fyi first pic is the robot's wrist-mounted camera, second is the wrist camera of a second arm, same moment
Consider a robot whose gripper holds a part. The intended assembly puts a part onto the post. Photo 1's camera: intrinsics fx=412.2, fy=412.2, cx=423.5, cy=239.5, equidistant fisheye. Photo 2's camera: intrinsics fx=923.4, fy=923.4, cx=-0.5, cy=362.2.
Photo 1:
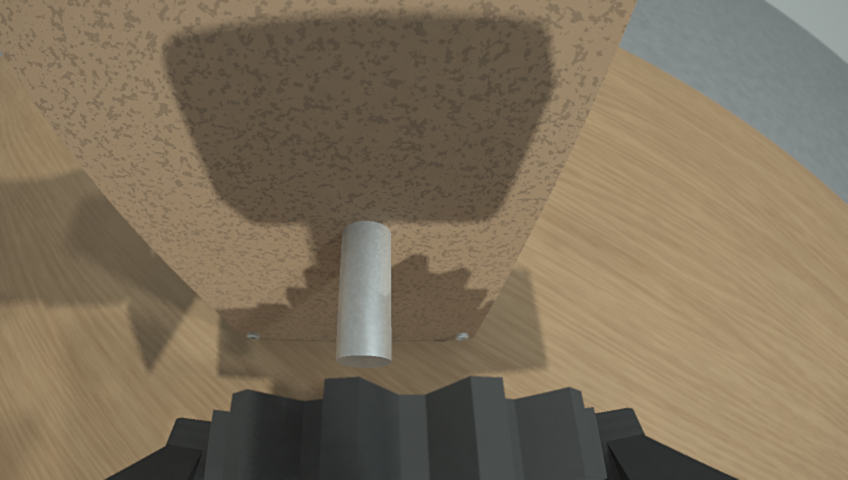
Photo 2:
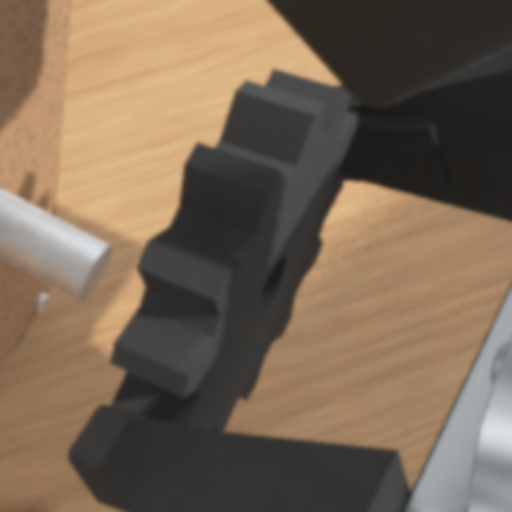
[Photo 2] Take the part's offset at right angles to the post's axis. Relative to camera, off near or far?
Near
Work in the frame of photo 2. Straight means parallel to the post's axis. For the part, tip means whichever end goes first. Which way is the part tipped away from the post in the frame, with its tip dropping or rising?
dropping
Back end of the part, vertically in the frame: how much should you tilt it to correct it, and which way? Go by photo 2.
5.0°, down
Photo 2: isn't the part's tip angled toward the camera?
no
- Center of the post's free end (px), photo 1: (363, 361)
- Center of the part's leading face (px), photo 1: (404, 439)
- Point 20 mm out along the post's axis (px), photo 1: (364, 475)
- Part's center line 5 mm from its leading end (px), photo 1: (405, 470)
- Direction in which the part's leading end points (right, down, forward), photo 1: [-0.04, -0.77, 0.63]
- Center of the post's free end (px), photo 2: (96, 274)
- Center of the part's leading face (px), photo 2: (204, 262)
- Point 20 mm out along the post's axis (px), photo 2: (211, 335)
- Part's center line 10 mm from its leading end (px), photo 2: (267, 287)
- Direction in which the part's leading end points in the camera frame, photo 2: [-0.82, -0.40, 0.40]
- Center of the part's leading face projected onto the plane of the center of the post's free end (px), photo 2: (122, 220)
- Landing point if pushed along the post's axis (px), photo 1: (402, 353)
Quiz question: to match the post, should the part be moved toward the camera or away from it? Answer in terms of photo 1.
Away from it
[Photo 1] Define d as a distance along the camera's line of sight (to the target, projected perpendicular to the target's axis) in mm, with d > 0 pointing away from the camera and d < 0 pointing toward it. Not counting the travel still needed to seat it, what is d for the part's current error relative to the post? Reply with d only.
-6.5
